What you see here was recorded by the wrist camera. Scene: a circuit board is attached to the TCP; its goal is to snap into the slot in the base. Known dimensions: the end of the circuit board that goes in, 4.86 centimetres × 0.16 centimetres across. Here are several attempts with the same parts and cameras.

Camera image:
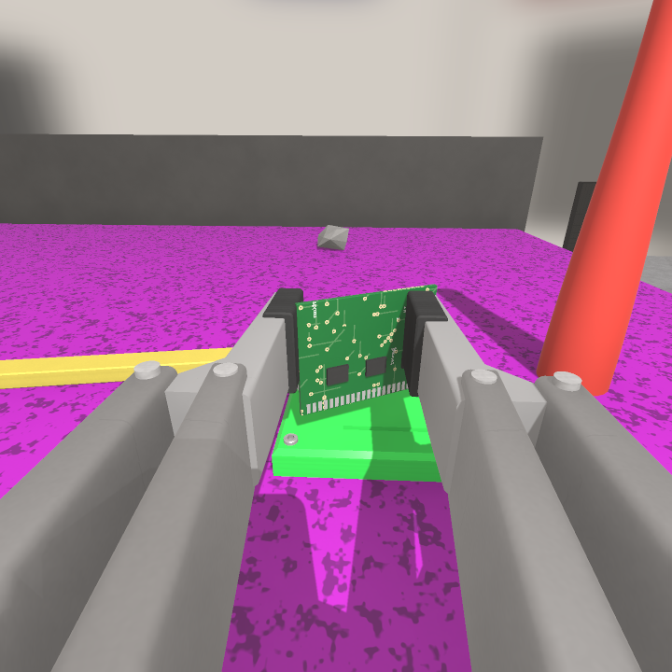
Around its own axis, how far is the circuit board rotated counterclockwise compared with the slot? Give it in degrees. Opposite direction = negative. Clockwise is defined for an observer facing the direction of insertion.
26

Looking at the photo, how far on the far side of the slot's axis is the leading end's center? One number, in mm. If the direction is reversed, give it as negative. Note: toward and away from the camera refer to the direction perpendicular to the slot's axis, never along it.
1.4

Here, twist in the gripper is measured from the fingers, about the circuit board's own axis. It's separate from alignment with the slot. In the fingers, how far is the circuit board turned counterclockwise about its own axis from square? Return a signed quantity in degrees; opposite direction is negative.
26

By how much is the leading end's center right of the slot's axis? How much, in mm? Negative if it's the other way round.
-16.8
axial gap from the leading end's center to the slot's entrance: 10.3 mm

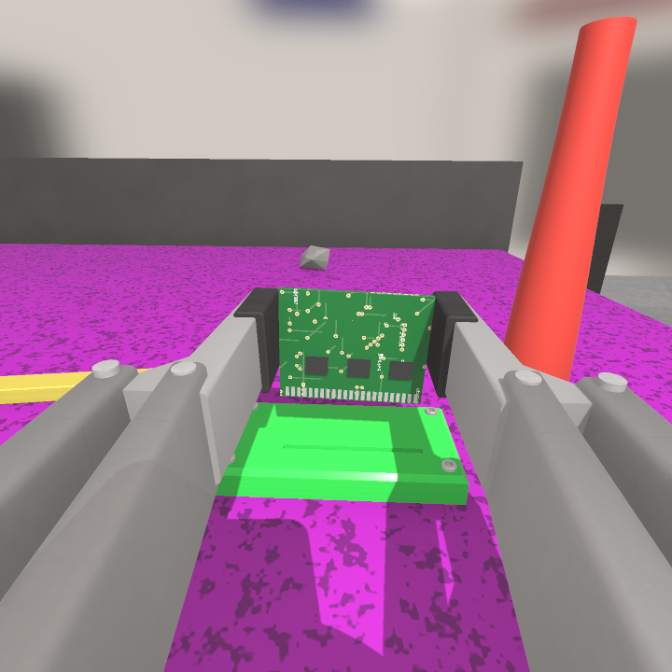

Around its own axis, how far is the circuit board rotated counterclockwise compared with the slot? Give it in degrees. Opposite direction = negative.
0

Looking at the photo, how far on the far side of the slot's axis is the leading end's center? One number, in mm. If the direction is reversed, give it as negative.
4.6

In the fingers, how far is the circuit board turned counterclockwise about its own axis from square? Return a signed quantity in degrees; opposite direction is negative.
0

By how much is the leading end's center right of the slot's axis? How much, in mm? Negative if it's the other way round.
-1.3
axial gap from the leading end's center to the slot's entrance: 17.3 mm

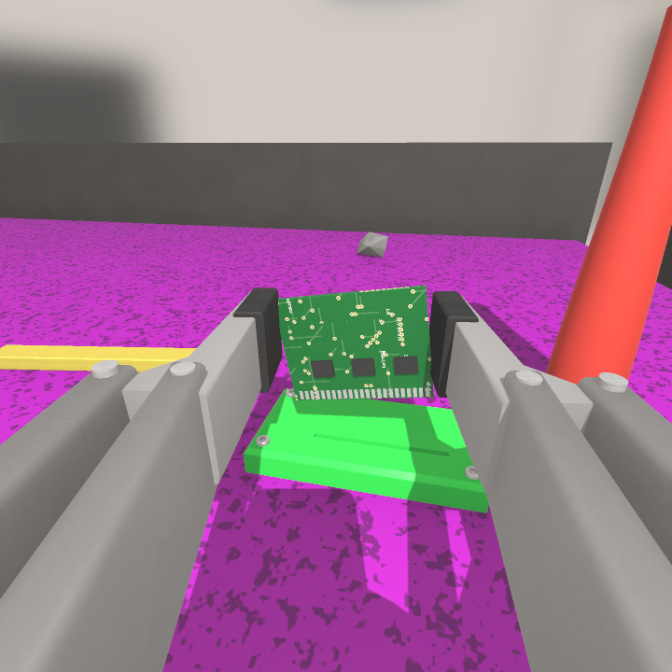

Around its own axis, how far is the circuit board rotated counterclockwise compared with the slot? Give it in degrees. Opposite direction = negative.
1

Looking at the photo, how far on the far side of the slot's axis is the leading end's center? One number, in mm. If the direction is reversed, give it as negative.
1.0

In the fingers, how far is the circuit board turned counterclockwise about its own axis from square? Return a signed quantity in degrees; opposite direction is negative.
-9

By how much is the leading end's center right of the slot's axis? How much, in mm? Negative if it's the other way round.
-6.8
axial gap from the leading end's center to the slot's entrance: 19.0 mm

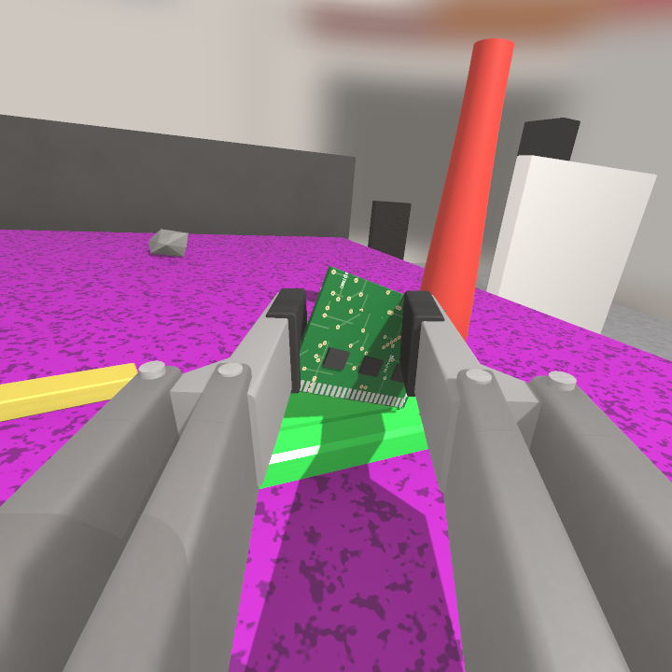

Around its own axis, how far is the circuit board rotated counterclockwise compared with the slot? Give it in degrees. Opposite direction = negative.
3

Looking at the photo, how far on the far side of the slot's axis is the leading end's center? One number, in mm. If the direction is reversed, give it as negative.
-5.1

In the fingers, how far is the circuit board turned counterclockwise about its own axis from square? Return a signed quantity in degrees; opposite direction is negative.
32

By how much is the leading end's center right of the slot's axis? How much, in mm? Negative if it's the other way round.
2.4
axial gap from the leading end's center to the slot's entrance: 11.3 mm

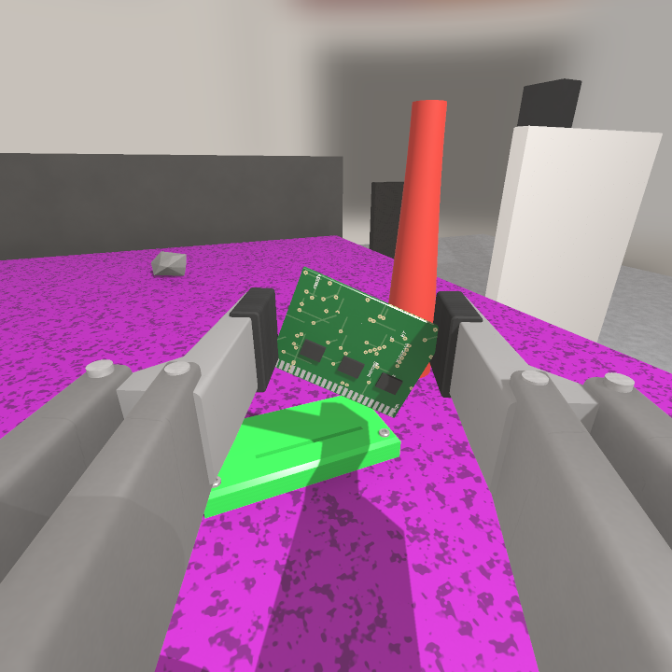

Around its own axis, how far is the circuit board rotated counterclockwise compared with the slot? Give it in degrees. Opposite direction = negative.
-32

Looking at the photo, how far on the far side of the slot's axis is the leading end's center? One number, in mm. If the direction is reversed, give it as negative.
-18.5

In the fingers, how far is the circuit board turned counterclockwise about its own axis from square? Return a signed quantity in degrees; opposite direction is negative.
-7

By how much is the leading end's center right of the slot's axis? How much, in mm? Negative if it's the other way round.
8.3
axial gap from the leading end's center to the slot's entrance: 38.0 mm

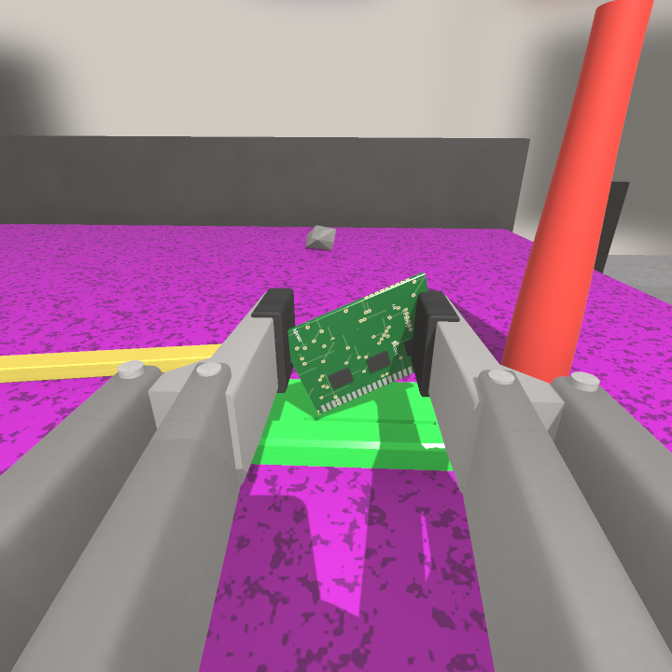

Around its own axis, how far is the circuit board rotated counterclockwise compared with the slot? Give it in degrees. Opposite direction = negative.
17

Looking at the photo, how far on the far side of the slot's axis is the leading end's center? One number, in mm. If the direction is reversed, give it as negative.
2.4

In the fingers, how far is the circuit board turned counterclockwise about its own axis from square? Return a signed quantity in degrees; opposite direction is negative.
19

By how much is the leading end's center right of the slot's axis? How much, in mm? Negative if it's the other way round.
3.1
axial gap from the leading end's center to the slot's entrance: 13.7 mm

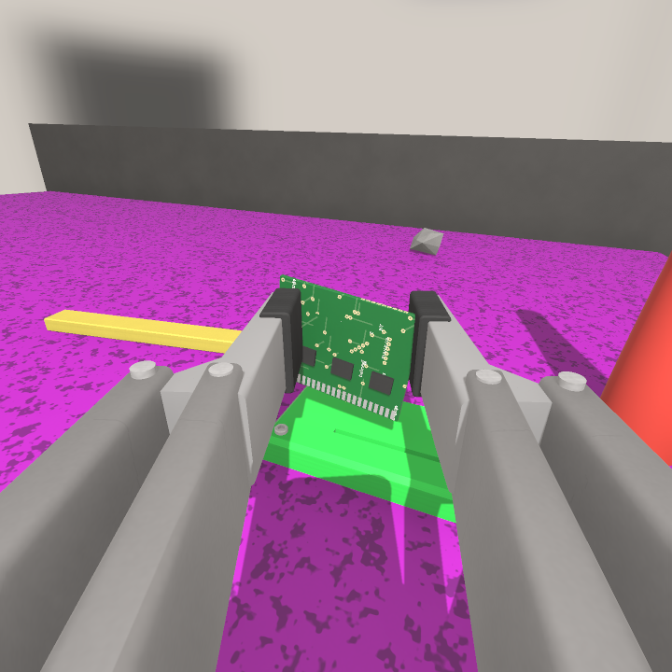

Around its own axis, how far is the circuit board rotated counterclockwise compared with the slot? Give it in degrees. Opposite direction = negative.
-4

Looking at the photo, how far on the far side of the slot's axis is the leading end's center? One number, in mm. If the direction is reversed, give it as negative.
9.0

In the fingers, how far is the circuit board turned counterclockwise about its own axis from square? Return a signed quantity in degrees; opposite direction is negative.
-23

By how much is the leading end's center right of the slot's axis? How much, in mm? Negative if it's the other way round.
-25.2
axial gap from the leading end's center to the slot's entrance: 13.0 mm
